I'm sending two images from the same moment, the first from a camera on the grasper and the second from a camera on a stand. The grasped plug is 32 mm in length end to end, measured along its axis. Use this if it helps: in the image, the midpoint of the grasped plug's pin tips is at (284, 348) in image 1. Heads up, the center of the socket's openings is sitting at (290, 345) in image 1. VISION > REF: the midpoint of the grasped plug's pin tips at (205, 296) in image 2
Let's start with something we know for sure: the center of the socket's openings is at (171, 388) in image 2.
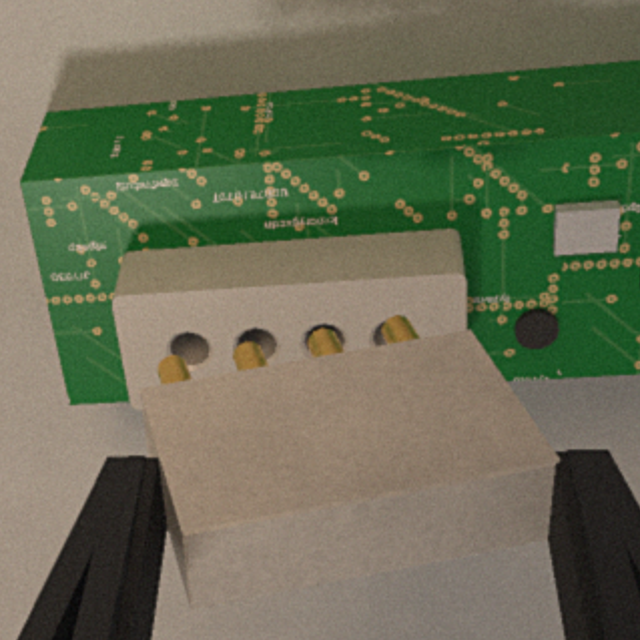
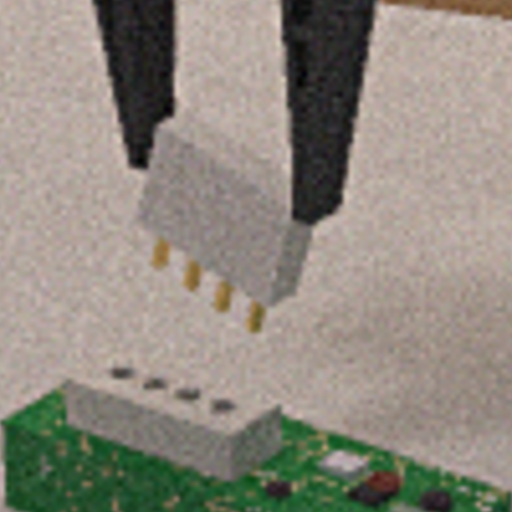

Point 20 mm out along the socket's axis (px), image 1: (285, 450)
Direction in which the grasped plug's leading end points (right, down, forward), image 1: [-0.18, -0.59, 0.79]
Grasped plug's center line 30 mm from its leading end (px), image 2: (238, 166)
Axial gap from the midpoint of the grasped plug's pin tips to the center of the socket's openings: 15.6 mm
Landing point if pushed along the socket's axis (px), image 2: (207, 369)
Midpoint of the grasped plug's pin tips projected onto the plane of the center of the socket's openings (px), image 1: (289, 270)
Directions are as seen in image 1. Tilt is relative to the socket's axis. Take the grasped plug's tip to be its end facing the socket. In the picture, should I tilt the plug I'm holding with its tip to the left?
No
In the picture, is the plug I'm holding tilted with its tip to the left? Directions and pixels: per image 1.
Yes
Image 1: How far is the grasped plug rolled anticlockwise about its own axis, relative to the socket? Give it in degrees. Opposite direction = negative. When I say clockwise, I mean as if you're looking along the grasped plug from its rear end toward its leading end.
-2.4
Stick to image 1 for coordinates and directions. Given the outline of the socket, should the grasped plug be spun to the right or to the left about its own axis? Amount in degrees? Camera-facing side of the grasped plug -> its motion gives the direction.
Left, 2.4 degrees
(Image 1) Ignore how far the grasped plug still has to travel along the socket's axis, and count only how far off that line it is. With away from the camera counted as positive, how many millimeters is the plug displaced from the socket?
-10.2 mm
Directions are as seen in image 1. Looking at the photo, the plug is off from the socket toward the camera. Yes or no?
Yes
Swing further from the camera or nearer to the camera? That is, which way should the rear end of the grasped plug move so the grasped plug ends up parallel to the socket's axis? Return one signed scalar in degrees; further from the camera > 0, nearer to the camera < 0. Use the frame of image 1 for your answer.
2.6
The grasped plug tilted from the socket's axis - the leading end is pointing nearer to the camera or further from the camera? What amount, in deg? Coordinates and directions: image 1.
Further, 2.6 degrees
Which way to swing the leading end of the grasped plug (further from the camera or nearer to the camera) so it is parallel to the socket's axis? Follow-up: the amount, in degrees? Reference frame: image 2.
Nearer, 9.6 degrees
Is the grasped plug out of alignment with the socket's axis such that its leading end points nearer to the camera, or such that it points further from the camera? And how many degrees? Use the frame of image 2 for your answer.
Further, 9.6 degrees
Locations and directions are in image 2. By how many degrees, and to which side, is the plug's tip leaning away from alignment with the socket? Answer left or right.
12.7 degrees, left
